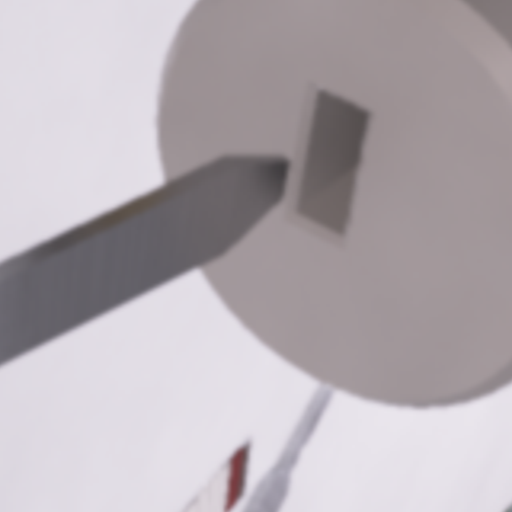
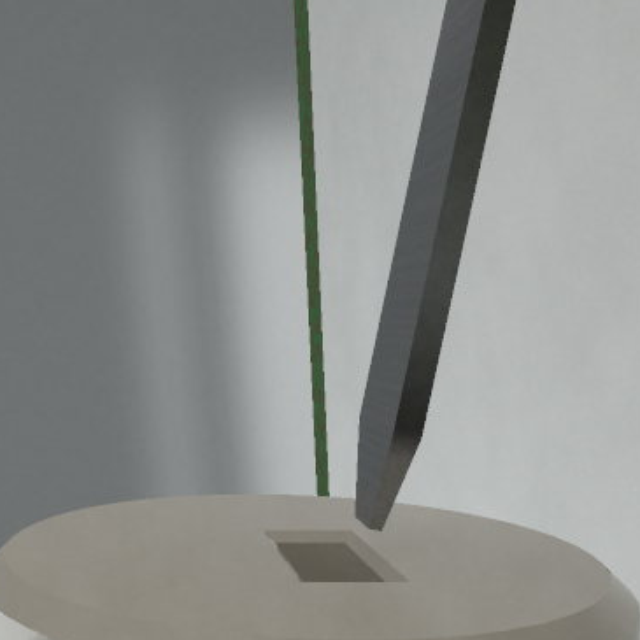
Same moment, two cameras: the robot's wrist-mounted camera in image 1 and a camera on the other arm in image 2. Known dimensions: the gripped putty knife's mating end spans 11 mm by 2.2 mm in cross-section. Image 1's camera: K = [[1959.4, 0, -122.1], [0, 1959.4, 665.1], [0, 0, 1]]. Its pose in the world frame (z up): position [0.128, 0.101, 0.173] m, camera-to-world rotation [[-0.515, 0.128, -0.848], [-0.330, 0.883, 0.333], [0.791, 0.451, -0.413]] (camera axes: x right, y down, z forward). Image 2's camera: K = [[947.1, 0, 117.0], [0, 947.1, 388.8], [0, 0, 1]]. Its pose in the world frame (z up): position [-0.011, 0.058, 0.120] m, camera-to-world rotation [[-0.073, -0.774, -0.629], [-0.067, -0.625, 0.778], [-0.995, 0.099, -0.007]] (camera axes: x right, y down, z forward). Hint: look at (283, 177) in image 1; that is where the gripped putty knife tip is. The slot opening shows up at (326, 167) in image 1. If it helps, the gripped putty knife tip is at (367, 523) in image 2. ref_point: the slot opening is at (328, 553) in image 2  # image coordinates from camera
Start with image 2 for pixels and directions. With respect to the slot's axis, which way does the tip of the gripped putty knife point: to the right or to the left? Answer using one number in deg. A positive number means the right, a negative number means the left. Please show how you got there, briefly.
Tip at (367, 523)
30 mm back along its center line: (446, 153)
If it were straight, that would be at (374, 147)
The difference has a component of 72.6 px to the right
At about 13.3 px/mm, that's 72.6 / 13.3 = 5.5 mm
Its tail end leans asin(5.5 / 30) = 11° that way, so its tip points to the left
So: -11

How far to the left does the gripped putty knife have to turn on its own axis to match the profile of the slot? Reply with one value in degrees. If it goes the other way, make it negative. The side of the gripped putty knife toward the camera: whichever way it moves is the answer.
-1

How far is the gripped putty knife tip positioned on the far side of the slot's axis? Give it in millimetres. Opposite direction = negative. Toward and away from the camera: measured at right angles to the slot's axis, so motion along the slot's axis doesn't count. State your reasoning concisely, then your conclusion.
Image 2: tip at (367, 523), slot at (328, 553)
Image 1: tip at (283, 177), slot at (326, 167)
Let g be the gap along the axis, d the offset away from image 2's camera, and s the offset to the right in image 2
s ≈ 3.0 mm
In image 2 it looks 2.5 mm out along the axis: 0.97 g + 0.23 d = 2.5
In image 1 it looks 3.9 mm out along the axis: 0.69 g + 0.67 d + 0.25 s = 3.9
Solving: g = 1.9 mm, d = 2.7 mm
So: 2.7
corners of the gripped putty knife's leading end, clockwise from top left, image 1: (283, 155), (290, 160), (283, 198), (275, 193)
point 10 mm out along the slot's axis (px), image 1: (267, 213)
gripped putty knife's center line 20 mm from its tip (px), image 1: (134, 249)
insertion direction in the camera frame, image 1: [0.69, -0.56, 0.46]
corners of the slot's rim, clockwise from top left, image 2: (274, 532), (344, 532), (394, 578), (309, 578)
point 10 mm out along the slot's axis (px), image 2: (330, 427)
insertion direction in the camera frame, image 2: [0.00, 1.00, 0.07]
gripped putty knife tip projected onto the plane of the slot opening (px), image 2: (367, 548)
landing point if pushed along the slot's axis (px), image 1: (294, 168)

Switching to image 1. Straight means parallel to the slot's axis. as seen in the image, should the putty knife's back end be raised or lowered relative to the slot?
it should be lowered.

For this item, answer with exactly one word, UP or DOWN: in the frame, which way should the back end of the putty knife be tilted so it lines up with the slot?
DOWN
